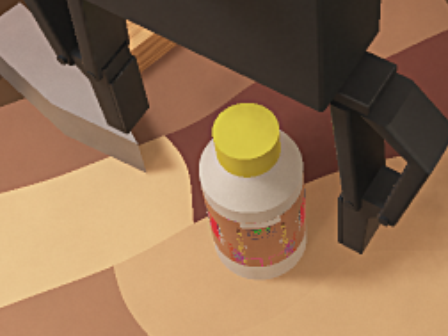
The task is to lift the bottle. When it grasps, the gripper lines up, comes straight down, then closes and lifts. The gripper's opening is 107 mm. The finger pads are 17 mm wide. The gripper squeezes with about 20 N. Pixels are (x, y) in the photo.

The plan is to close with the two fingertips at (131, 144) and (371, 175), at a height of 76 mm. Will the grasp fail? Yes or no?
No
